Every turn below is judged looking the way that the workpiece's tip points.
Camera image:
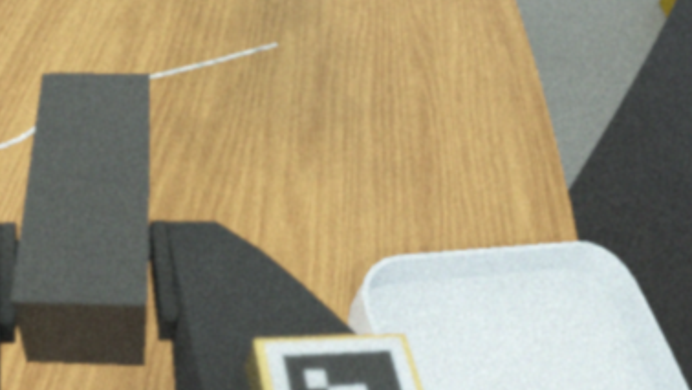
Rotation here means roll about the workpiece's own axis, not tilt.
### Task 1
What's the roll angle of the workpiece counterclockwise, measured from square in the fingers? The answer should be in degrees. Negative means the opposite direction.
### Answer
4.4
